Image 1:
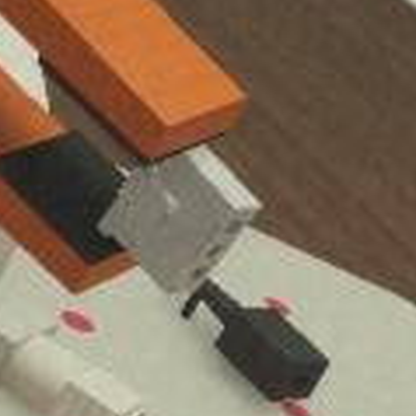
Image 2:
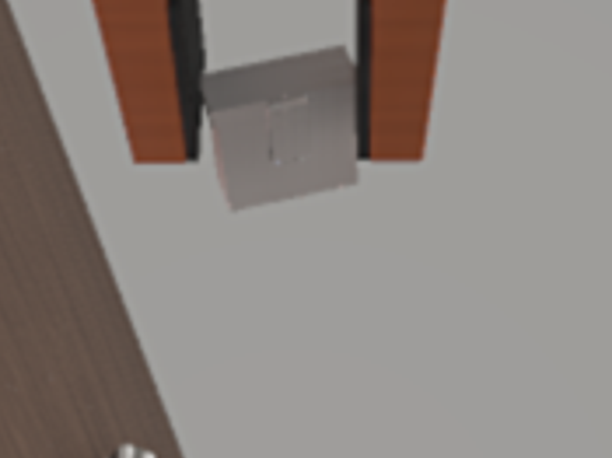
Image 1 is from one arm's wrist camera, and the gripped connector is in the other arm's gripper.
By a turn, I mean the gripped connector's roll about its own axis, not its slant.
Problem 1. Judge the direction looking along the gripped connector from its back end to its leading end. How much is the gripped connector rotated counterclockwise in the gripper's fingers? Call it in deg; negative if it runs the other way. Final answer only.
+15

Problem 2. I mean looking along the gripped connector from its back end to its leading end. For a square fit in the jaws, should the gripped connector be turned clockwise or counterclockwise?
Clockwise

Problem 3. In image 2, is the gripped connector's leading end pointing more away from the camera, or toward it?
Away

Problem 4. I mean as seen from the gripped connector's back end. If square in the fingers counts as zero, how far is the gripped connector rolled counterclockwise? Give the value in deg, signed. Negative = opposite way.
+15
